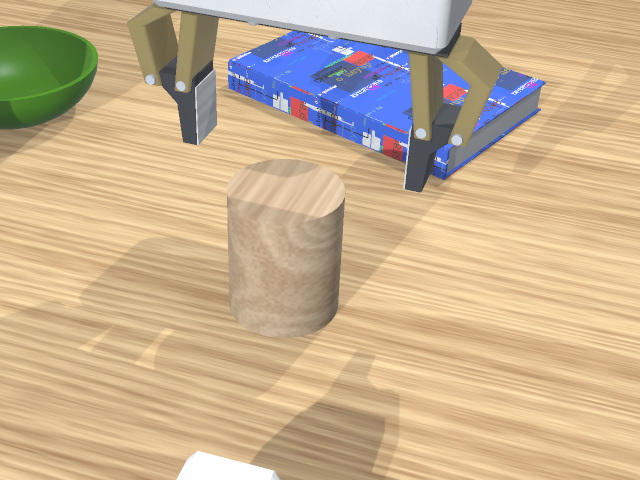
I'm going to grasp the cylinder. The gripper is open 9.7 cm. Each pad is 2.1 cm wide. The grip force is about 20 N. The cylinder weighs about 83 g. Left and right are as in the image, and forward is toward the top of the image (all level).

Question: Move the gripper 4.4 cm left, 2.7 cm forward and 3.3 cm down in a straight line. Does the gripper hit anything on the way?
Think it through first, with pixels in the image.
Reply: Path of the gripper's tip: (305, 155) to (216, 181)
Height above the table: 7.1 cm to 3.8 cm
After 3.7 cm, a finger hits the cylinder at (340, 180).
Answer: Yes.
